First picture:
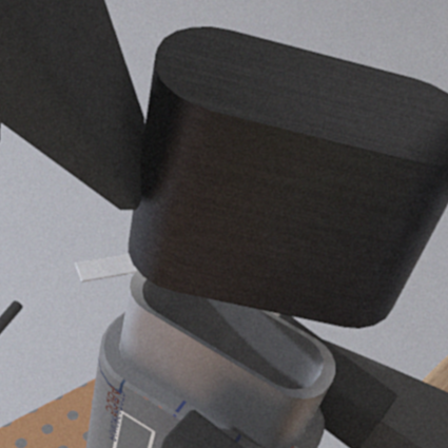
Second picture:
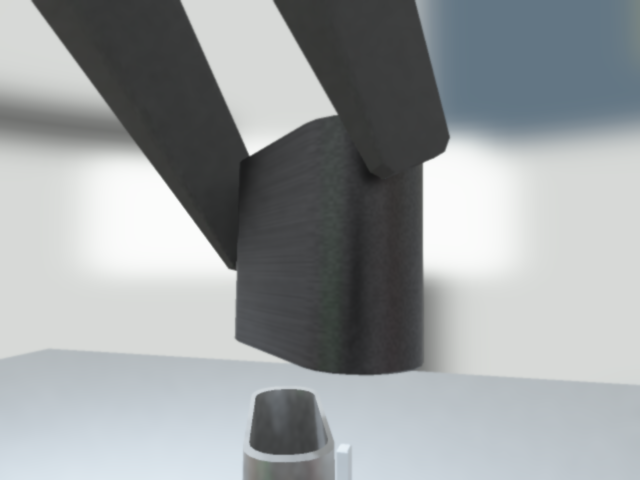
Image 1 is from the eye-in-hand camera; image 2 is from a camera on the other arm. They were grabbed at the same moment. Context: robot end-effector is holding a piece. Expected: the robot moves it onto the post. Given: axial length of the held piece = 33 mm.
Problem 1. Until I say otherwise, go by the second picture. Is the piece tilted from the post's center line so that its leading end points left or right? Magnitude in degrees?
1° left

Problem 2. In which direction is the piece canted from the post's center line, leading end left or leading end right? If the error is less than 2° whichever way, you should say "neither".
neither

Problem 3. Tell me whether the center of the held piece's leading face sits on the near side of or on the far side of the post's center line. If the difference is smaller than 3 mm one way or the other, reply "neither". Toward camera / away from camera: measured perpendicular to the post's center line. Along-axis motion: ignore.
neither

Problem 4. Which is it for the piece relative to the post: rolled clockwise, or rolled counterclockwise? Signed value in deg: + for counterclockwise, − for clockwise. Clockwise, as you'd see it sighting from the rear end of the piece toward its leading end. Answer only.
23

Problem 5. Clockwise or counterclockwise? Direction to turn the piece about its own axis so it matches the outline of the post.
Clockwise

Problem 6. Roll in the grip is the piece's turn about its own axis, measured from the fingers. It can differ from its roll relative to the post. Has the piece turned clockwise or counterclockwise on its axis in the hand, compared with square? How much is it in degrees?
3° clockwise

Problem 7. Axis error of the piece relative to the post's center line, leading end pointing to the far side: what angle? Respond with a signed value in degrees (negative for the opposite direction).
-1

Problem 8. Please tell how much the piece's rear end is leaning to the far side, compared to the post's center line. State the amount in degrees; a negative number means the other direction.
1
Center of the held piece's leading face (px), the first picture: (265, 266)
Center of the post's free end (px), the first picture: (232, 325)
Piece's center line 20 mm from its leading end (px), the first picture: (296, 170)
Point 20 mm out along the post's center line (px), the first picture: (260, 243)
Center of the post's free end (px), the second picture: (286, 415)
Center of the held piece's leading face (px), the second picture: (316, 349)
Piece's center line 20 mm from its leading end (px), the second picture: (317, 229)
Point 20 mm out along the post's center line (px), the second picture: (286, 293)
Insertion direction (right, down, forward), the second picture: [0.00, 1.00, -0.04]
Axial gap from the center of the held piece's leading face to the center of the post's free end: 1.1 cm
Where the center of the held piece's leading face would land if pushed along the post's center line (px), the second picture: (316, 415)
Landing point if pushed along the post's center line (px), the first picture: (250, 308)

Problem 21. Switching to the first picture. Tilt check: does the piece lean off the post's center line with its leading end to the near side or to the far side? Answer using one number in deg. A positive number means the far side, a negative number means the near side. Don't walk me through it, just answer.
-2

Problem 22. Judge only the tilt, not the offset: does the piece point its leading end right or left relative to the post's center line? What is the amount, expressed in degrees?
1° right

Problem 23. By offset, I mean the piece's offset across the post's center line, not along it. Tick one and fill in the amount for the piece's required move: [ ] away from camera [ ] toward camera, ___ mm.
Toward camera, 5 mm

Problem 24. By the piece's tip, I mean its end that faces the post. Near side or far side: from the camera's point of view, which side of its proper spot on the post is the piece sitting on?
Far side
